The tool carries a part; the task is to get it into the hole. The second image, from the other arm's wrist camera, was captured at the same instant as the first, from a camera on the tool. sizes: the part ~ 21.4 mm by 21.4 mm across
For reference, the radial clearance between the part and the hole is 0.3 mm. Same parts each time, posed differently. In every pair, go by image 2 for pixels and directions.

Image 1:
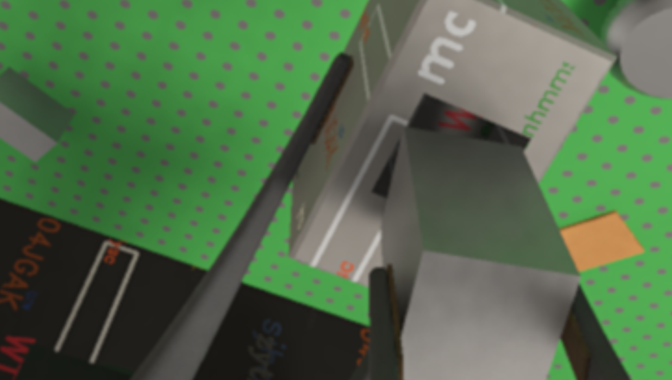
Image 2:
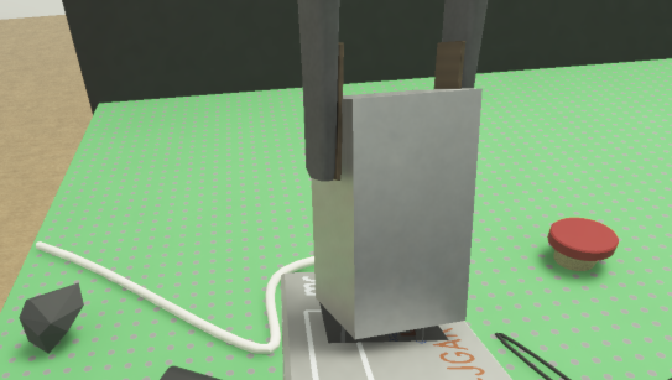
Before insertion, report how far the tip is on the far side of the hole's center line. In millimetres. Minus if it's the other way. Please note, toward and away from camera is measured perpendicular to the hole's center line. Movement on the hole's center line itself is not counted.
-2.8
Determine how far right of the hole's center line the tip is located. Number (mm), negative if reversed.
+1.4

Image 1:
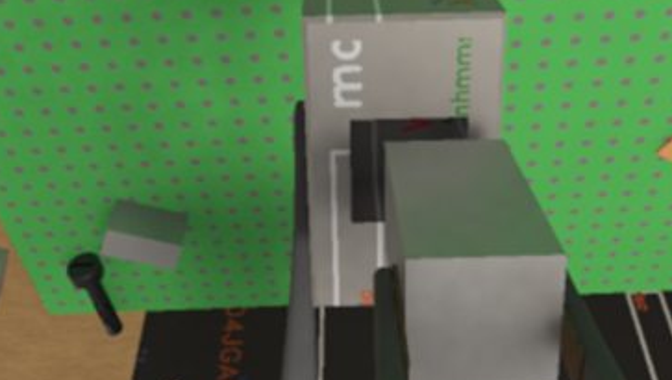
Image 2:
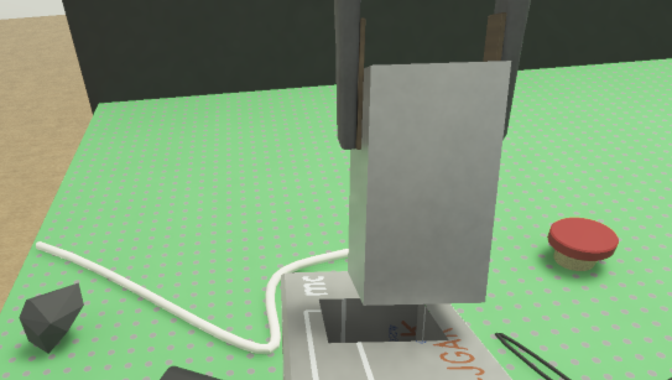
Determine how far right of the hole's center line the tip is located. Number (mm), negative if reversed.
+5.8
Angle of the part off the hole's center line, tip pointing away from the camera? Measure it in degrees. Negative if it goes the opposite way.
-2

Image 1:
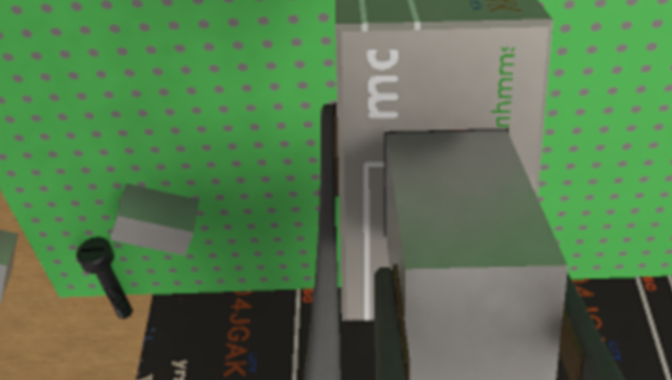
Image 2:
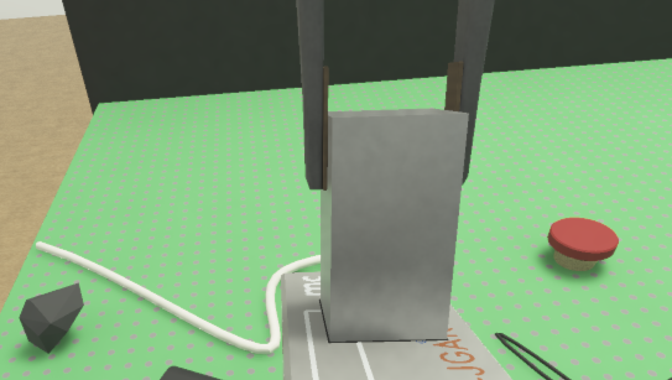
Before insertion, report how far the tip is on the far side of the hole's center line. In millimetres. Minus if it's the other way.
0.0
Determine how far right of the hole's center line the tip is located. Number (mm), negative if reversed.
0.0
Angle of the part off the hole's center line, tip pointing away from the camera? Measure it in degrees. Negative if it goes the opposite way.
0

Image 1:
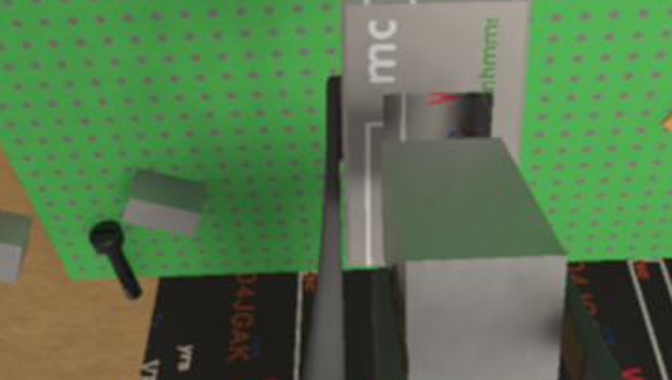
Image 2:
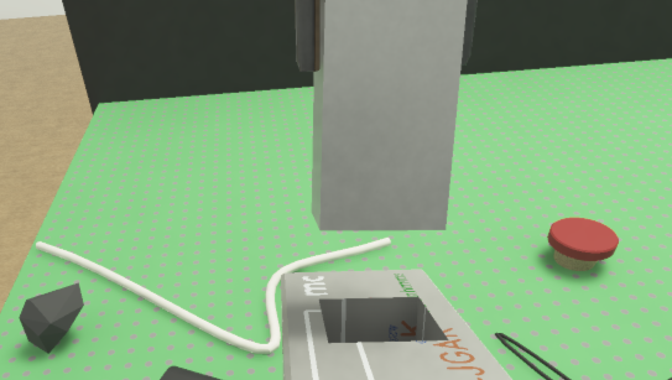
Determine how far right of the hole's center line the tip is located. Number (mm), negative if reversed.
-1.9
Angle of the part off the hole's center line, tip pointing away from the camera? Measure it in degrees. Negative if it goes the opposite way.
-4

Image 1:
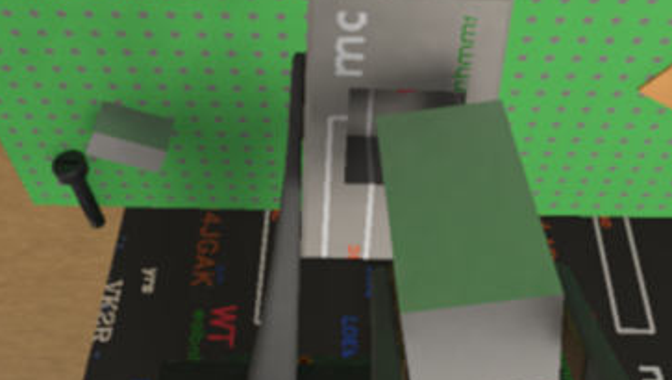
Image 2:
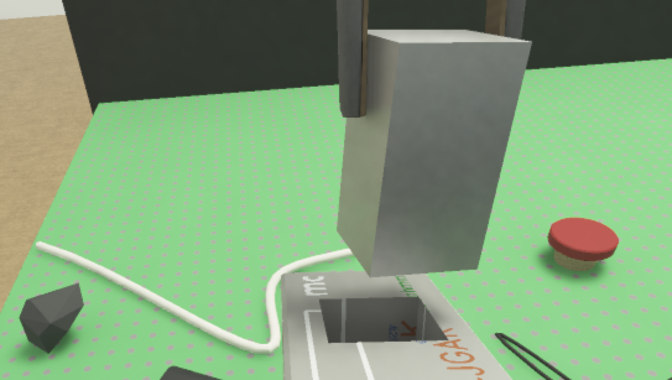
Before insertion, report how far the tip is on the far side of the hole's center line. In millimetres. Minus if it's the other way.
+6.6
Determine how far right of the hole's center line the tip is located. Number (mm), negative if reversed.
+4.1
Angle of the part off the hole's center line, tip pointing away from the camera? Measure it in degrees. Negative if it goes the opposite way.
+9
